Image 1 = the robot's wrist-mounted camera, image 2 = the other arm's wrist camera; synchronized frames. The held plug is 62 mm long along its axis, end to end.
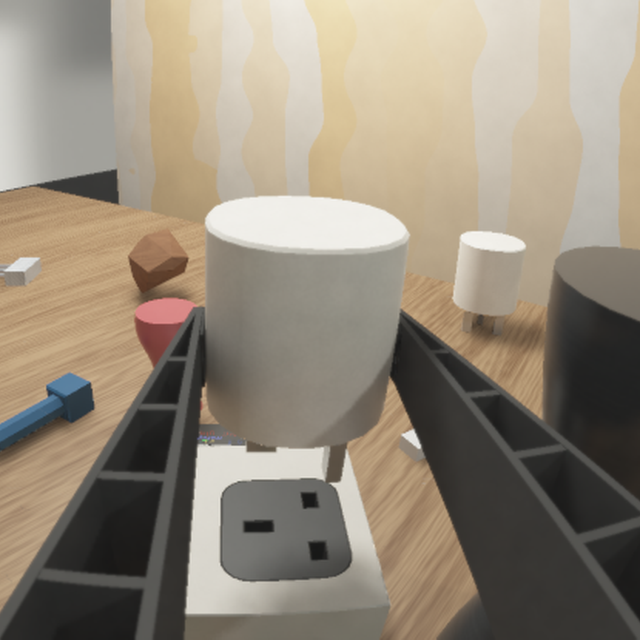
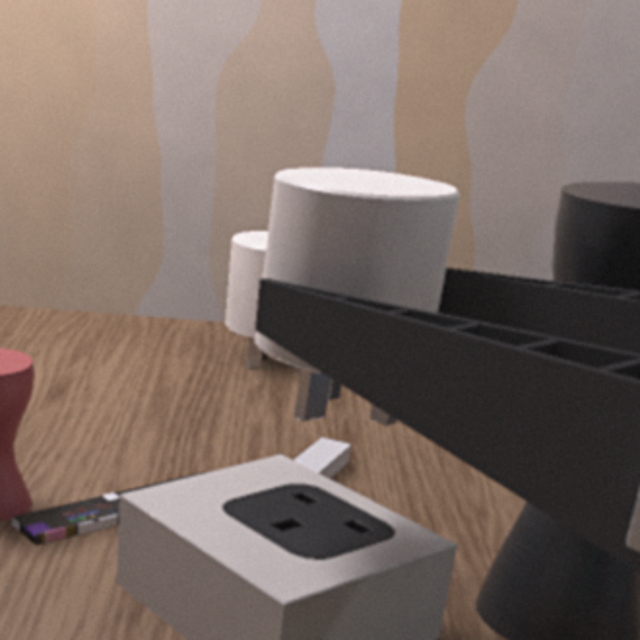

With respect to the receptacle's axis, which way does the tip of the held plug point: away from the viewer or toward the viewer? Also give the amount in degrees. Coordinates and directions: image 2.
1° toward

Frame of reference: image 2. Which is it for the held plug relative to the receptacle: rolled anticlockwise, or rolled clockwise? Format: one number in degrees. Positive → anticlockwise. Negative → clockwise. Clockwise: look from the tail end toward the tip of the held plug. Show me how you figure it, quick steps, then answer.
Across its tip, its midline runs from (294, 398) to (366, 431)
Matched to the receptacle, that would run from (294, 398) to (366, 431)
So it's rolled about 0°
So: 0

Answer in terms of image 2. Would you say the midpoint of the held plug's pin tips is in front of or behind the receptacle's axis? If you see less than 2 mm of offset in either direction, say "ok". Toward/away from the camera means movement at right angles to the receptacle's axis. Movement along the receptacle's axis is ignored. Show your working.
Image 2: tip at (329, 414), receptacle at (307, 518)
Image 1: tip at (289, 449), receptacle at (283, 525)
Let g be the gap along the axis, d the offset away from image 2's camera, and s the offset to the right in image 2
s ≈ 2.4 mm
In image 2 it looks 29.4 mm out along the axis: 0.9 g + 0.43 d = 29.4
In image 1 it looks 0.3 mm across the axis (right is positive): 0.63 d + 0.78 s = 0.3
Solving: g = 33.9 mm, d = -2.5 mm
So: In front
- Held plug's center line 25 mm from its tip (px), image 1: (296, 369)
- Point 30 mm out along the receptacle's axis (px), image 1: (287, 451)
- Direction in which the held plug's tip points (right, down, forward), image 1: [-0.02, 0.94, 0.33]
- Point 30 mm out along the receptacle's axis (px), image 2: (319, 422)
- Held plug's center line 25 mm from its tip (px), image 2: (343, 326)
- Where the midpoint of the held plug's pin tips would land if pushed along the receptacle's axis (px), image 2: (315, 523)
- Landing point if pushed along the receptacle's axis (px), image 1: (283, 533)
